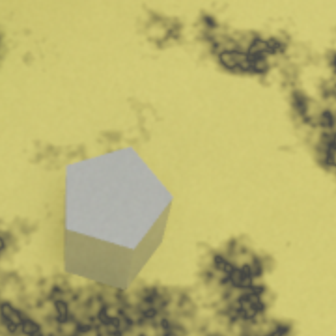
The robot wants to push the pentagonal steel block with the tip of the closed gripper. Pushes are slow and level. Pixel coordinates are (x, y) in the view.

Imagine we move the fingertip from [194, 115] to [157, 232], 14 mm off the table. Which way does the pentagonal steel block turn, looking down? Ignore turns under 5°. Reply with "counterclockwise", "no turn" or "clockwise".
clockwise
